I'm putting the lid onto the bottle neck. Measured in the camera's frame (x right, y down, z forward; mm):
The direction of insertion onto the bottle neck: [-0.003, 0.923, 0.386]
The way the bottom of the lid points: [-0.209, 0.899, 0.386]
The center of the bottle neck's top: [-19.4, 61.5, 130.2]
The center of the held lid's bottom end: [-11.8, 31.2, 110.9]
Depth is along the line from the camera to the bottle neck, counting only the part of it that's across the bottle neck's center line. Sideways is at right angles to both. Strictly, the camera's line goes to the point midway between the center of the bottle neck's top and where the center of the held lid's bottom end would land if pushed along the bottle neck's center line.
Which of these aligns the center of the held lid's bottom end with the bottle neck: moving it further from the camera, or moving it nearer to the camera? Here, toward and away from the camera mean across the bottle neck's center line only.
Further

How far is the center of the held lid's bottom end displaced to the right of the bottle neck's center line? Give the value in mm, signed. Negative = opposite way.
6

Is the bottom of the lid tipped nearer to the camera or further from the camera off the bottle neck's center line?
Further

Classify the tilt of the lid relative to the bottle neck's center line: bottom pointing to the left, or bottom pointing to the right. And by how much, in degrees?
12° left
